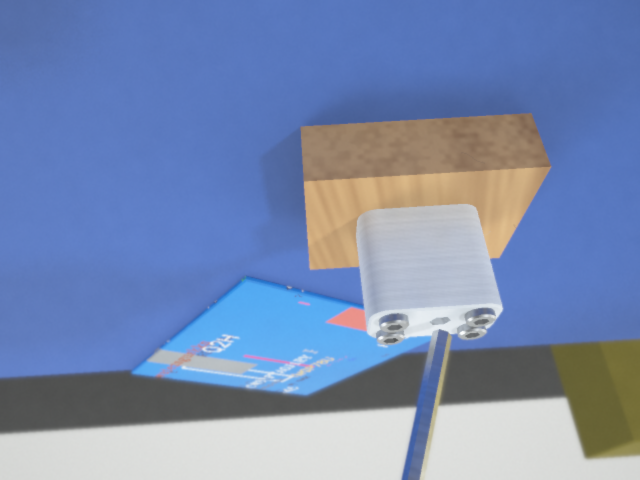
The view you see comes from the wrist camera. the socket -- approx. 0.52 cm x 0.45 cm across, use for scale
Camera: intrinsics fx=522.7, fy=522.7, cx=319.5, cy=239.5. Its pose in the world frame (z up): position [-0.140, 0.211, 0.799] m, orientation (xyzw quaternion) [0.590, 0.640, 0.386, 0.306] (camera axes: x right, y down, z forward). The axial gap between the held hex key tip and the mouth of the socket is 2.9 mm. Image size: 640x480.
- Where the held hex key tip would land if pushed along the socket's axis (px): x=440, y=321
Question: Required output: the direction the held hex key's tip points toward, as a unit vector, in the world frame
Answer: [-0.03, 0.36, -0.93]
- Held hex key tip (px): x=442, y=332
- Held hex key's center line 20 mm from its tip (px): x=425, y=418
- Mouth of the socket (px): x=440, y=321
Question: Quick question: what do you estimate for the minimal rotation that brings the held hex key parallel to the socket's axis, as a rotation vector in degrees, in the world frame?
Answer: [-21, -2, 0]
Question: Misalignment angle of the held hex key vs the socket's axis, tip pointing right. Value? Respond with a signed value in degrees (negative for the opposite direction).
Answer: +20
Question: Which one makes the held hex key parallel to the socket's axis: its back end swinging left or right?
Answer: Right
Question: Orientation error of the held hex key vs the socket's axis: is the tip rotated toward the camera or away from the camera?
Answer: Away
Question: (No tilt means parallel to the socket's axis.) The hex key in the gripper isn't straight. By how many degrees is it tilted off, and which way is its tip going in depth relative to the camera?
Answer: 7°, tip away from the camera
